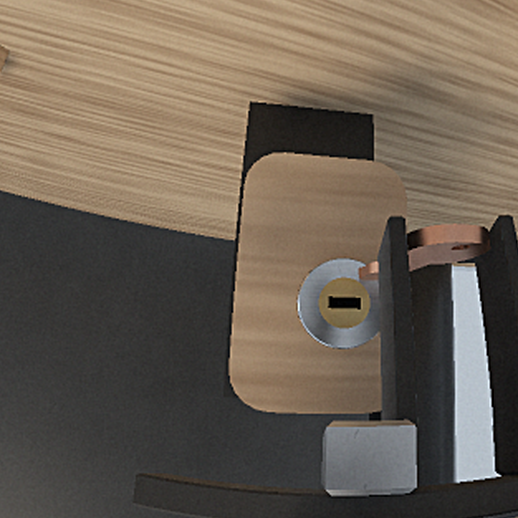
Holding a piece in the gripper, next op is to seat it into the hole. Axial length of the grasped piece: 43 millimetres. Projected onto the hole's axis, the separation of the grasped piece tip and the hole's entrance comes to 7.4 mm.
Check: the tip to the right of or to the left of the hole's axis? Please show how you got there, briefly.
Tip at [366, 275], hole at [344, 302]
Gap along the axis ≈ 7.4 mm
Pushed straight in, it lands at [359, 279]
Its miss has a component of 15.2 px to the right
Scale that way ≈ 3.49 px/mm
Offset = 15.2 / 3.49 = 4.4 mm
So: Right
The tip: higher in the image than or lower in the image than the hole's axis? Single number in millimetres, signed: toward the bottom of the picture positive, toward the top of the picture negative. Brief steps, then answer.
Tip at [366, 275], hole at [344, 302]
Gap along the axis ≈ 7.4 mm
Pushed straight in, it lands at [359, 279]
Its miss has a component of 23.3 px toward the top of the picture
Scale that way ≈ 3.48 px/mm
Offset = 23.3 / 3.48 = 6.7 mm
So: -6.7
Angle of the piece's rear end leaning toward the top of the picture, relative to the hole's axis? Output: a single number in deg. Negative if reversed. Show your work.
Tip at [366, 275]
30 mm back along its center line: [433, 250]
If it were straight, that would be at [402, 255]
The difference has a component of 5.5 px toward the top of the picture
At about 4.59 px/mm, that's 5.5 / 4.59 = 1.2 mm
Its rear end leans asin(1.2 / 30) = 2° that way, so its tip points toward the bottom of the picture
So: 2
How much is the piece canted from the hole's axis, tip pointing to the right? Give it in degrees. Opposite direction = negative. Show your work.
Tip at [366, 275]
30 mm back along its center line: [433, 250]
If it were straight, that would be at [402, 255]
The difference has a component of 32.3 px to the right
At about 4.38 px/mm, that's 32.3 / 4.38 = 7.4 mm
Its rear end leans asin(7.4 / 30) = 14° that way, so its tip points to the left
So: -14
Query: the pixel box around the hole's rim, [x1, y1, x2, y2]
[328, 296, 360, 309]
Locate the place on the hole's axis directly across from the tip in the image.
[350, 300]
